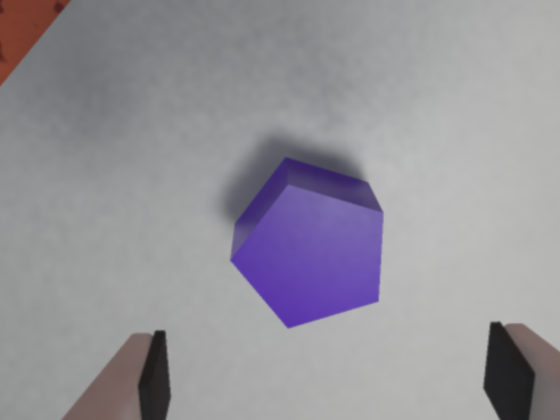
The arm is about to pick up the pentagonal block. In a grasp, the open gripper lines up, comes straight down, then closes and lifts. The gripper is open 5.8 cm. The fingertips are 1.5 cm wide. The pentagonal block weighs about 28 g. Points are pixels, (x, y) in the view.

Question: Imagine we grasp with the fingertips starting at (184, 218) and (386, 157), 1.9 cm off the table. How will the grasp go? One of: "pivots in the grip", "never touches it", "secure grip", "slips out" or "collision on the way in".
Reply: slips out
